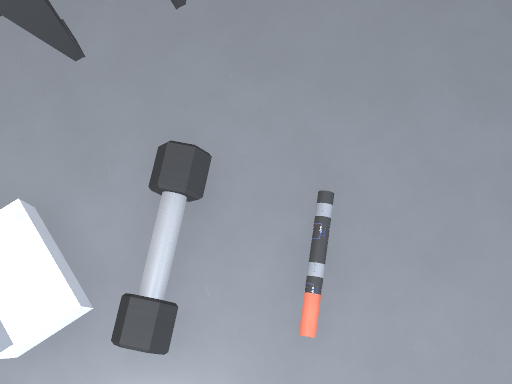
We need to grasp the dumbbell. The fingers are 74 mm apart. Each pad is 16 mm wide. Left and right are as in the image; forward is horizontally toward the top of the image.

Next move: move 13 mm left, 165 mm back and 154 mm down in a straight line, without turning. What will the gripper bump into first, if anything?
Nothing
